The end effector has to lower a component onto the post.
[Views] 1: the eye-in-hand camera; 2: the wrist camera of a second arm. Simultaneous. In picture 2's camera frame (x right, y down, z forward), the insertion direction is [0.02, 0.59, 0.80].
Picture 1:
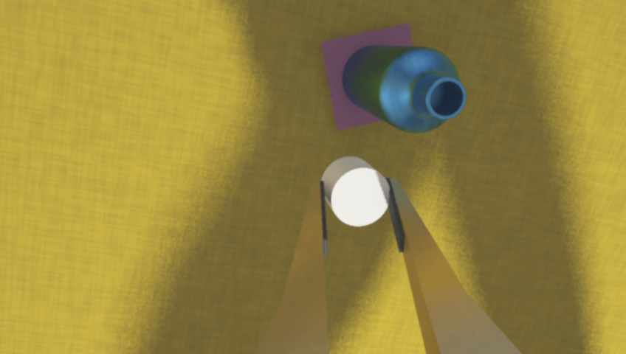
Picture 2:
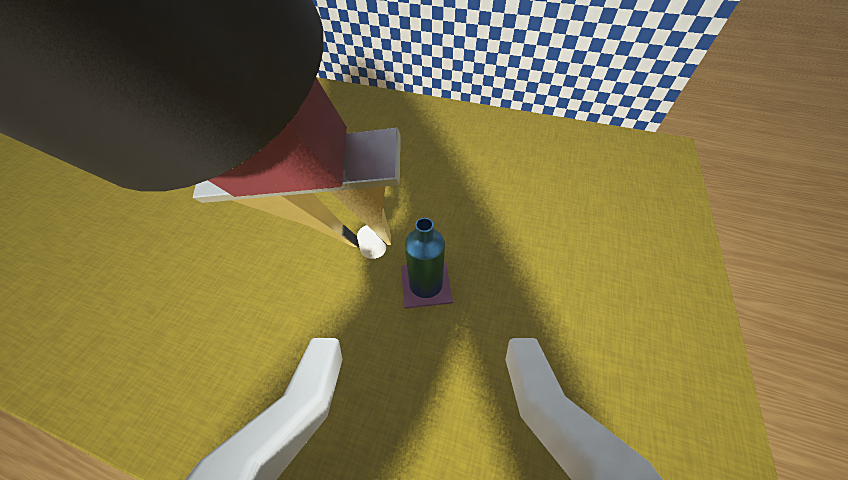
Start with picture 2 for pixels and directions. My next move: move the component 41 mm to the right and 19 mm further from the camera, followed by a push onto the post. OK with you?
No. Tilt the component's rear end 2.4° to the left, pivoting on its leading end. Then make that move, and slide it straight on.
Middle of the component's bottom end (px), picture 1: (348, 183)
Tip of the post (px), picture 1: (446, 98)
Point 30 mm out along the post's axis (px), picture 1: (491, 111)
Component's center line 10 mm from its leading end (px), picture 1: (356, 192)
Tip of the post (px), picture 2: (424, 224)
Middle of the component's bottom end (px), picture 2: (373, 248)
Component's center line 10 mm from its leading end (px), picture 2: (371, 240)
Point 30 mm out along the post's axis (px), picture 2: (423, 197)
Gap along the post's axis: 4 mm
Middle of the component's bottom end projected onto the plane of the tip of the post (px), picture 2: (374, 250)
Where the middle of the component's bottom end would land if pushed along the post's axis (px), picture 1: (345, 180)
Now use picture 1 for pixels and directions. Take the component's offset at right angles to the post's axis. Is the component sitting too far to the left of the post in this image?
Yes
